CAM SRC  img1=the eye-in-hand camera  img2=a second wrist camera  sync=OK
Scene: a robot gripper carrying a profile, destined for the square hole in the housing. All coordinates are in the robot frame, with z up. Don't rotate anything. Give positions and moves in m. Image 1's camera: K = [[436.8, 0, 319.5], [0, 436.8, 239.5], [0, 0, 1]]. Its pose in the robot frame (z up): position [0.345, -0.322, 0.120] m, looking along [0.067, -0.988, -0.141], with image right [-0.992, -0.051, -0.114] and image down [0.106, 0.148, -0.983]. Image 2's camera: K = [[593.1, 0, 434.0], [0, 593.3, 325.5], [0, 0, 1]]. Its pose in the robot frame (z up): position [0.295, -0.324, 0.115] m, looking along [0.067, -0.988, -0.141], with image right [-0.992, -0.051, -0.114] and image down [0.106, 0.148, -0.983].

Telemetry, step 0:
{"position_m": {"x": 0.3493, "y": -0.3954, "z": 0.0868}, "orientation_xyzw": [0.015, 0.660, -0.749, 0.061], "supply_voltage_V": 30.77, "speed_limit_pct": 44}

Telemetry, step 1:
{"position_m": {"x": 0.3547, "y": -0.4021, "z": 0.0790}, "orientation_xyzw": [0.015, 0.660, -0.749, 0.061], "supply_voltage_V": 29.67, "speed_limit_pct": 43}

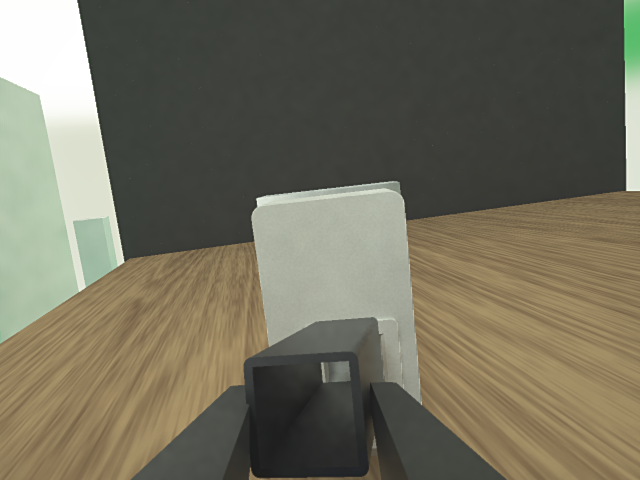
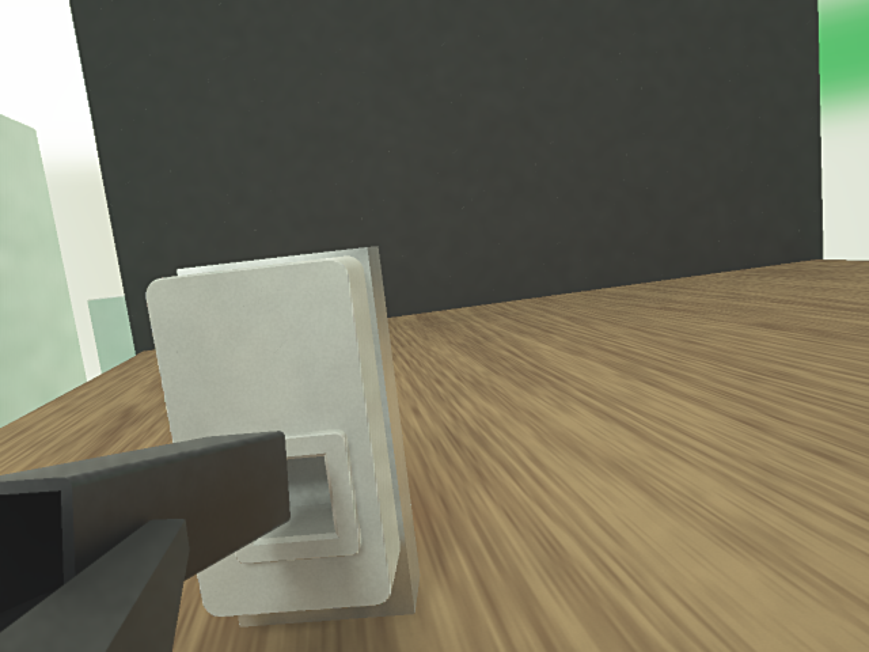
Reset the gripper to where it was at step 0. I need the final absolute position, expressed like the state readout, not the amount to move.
{"x": 0.3493, "y": -0.3954, "z": 0.0868}
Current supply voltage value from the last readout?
29.67 V
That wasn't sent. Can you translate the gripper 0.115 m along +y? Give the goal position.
{"x": 0.3547, "y": -0.2871, "z": 0.0790}
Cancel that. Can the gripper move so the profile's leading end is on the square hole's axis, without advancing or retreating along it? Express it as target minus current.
{"x": -0.0009, "y": 0.0000, "z": -0.0153}
